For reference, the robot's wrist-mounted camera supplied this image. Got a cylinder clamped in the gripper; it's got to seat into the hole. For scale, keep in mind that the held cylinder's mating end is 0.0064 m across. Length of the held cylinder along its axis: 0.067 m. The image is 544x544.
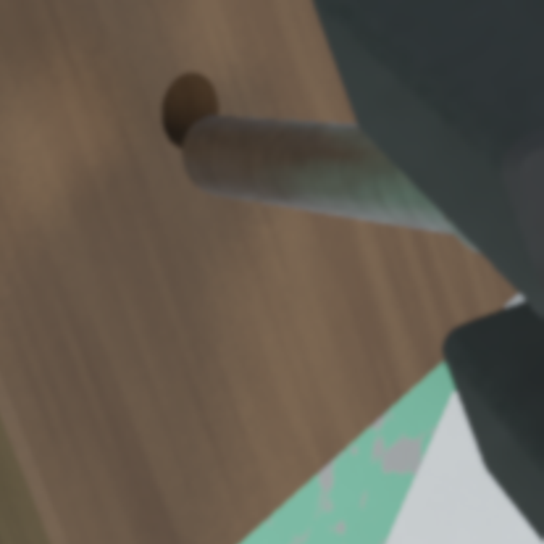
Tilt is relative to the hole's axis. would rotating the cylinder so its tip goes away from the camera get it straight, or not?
no
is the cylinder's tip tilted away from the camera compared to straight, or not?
yes
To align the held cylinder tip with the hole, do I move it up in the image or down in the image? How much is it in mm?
up, 3.0 mm
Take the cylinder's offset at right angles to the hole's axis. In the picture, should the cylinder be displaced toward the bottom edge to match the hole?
No
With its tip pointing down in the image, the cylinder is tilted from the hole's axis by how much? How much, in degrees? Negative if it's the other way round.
3
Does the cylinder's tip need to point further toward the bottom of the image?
No
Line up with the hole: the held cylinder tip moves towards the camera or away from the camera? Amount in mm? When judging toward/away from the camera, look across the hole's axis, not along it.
away, 3.2 mm
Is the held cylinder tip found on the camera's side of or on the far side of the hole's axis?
camera's side
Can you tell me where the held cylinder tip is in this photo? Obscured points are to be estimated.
[219, 155]
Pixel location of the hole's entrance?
[190, 111]
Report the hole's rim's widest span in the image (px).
79 px
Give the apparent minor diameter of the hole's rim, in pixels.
57 px
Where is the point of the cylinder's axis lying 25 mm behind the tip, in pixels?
[386, 174]
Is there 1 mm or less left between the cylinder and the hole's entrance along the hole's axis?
no
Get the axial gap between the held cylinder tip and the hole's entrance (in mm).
7.0 mm
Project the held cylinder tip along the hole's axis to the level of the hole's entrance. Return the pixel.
[157, 141]
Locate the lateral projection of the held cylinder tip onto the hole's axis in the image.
[253, 123]
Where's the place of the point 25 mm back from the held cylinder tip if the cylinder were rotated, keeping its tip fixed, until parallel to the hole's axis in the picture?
[496, 216]
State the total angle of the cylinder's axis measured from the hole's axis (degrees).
22 degrees
